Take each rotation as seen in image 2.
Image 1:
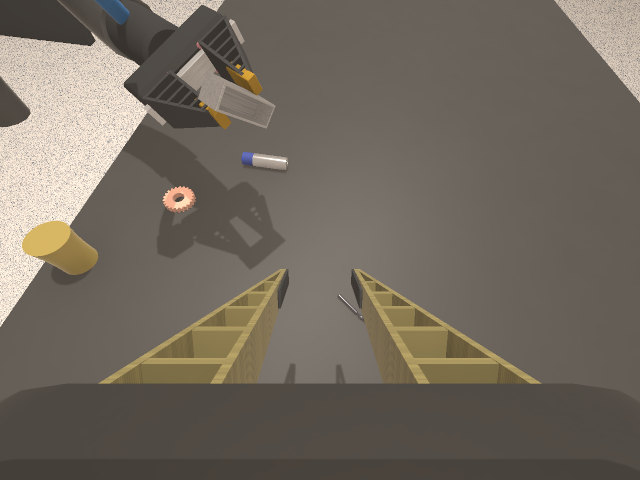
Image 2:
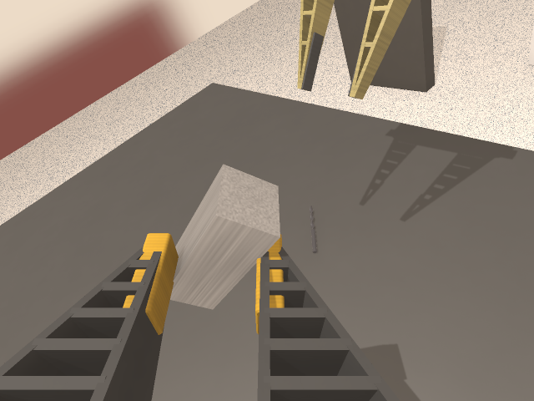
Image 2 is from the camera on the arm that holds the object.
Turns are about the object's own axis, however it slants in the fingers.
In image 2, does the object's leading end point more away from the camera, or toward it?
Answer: away
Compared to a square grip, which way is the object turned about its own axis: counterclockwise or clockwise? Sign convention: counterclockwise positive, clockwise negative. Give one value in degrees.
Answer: -29
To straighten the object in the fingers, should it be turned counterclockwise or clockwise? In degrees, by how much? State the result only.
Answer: counterclockwise, 29°
